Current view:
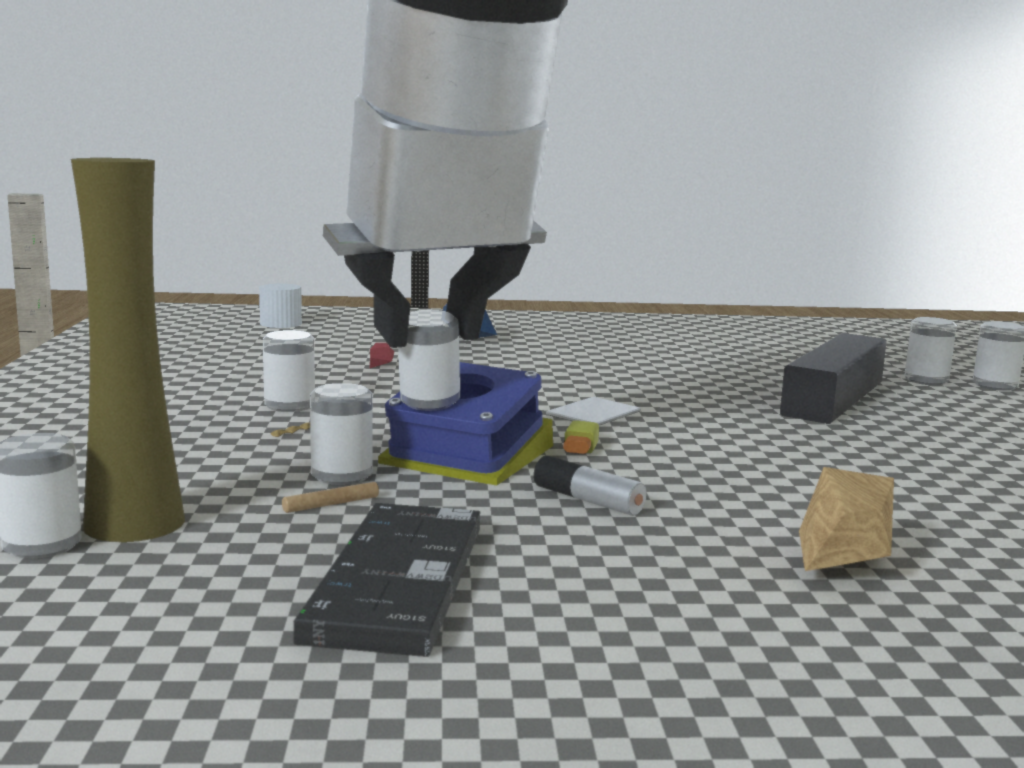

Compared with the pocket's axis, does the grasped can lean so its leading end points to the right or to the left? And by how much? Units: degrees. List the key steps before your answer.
Leading end at (430, 400)
30 mm back along its center line: (428, 339)
If it were straight, that would be at (425, 339)
The difference has a component of 2.8 px to the right
At about 2.24 px/mm, that's 2.8 / 2.24 = 1.2 mm
Its rear end leans asin(1.2 / 30) = 2° that way, so its leading end points to the left
Answer: left, 2°
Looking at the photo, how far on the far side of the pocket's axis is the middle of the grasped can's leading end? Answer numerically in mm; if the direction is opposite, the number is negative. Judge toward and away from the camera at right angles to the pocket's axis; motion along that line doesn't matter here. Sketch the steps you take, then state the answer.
Leading end at (430, 400), pocket at (462, 385)
Gap along the axis ≈ 0.7 mm
Pushed straight in, it lands at (430, 401)
Its miss has a component of 13.8 px nearer to the camera
Scale that way ≈ 0.87 px/mm
Offset = 13.8 / 0.87 = 15.9 mm
Answer: -15.9
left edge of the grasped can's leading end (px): (405, 401)
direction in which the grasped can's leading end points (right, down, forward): [0.00, 0.92, 0.38]
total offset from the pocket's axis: 22.1 mm
